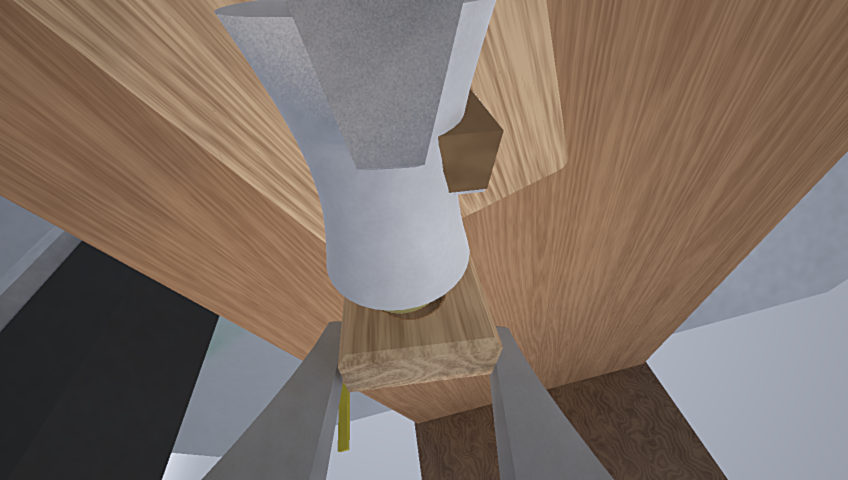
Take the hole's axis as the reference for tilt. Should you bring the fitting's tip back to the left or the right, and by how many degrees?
The left, 3°
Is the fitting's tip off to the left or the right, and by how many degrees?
The right, 3°
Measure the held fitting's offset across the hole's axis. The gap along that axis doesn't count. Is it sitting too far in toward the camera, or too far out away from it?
Too far in toward the camera
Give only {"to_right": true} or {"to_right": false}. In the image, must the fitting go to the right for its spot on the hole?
{"to_right": true}
